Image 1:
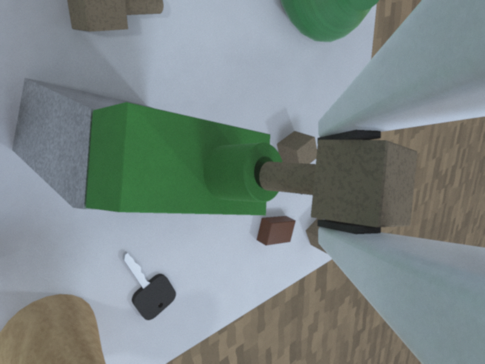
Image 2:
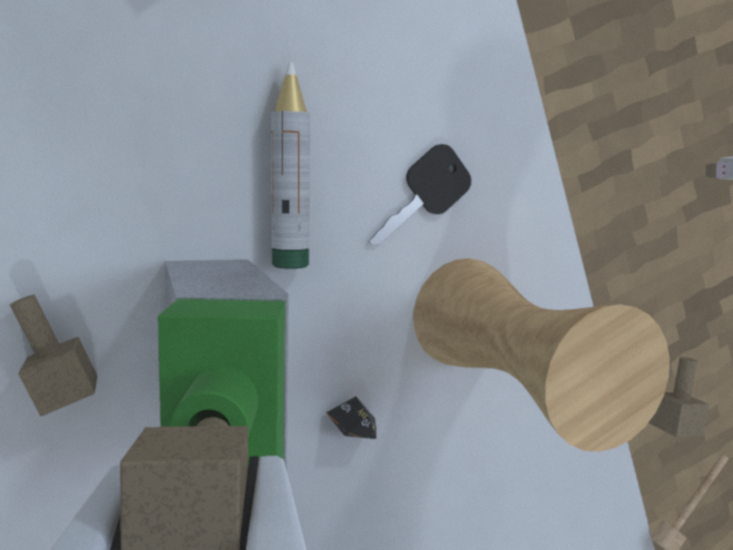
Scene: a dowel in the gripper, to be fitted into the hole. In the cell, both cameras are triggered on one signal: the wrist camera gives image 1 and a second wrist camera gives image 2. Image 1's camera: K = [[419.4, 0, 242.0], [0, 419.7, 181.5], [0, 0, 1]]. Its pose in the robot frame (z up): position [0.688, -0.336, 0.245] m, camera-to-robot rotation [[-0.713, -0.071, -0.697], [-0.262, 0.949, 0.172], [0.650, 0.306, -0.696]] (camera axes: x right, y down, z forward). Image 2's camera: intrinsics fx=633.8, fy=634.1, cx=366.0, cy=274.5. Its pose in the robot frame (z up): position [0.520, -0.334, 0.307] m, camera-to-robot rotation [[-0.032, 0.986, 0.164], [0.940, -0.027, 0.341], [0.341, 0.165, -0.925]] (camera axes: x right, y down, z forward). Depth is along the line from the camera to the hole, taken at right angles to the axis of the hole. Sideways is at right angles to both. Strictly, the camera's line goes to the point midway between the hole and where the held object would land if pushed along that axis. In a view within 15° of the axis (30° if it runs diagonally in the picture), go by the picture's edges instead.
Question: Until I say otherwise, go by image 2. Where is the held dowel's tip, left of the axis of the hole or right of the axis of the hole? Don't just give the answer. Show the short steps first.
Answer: Tip at (212, 435), hole at (209, 429)
Gap along the axis ≈ 2.1 mm
Pushed straight in, it lands at (214, 432)
Its miss has a component of 5.6 px right
Scale that way ≈ 4.03 px/mm
Offset = 5.6 / 4.03 = 1.4 mm
Final answer: Right
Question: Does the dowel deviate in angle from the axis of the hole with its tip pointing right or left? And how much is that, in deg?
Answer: 1 degree left
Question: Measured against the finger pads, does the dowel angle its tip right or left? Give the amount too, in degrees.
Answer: 4 degrees left
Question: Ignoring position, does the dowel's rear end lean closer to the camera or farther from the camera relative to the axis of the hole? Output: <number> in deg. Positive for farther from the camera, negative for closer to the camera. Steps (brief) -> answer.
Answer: Tip at (212, 435)
30 mm back along its center line: (192, 487)
If it were straight, that would be at (184, 498)
The difference has a component of 12.7 px closer to the camera
At about 4.68 px/mm, that's 12.7 / 4.68 = 2.7 mm
Its rear end leans asin(2.7 / 30) = 5° that way, so its tip points farther from the camera
Final answer: -5
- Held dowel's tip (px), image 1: (268, 175)
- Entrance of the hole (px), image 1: (265, 172)
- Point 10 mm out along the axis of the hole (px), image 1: (288, 172)
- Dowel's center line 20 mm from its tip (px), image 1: (322, 180)
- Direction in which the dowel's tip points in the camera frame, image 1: [-0.75, -0.07, 0.66]
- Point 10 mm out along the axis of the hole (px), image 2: (200, 447)
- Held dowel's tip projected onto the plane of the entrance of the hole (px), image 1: (263, 175)
